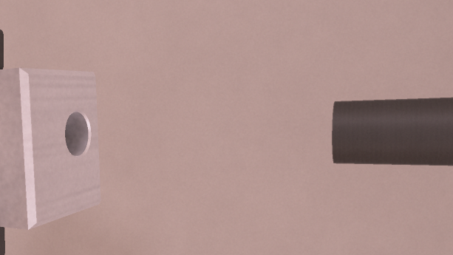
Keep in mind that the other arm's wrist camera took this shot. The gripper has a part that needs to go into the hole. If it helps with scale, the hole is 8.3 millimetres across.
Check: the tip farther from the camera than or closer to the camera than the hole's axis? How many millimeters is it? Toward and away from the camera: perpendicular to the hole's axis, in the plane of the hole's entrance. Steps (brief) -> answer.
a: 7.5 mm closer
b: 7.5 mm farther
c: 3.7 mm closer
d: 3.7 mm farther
Tip at [334, 132], hole at [78, 134]
Gap along the axis ≈ 44.3 mm
Pushed straight in, it lands at [55, 135]
Its miss has a component of 22.9 px closer to the camera
Scale that way ≈ 3.07 px/mm
Offset = 22.9 / 3.07 = 7.5 mm
=> a
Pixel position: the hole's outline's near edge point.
[66, 134]
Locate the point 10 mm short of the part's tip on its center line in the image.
[426, 131]
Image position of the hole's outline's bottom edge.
[78, 156]
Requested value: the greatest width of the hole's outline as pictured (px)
44 px
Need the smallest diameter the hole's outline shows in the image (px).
24 px
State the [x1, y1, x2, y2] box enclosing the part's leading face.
[331, 101, 336, 163]
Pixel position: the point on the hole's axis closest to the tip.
[341, 131]
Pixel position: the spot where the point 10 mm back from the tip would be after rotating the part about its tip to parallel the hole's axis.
[426, 131]
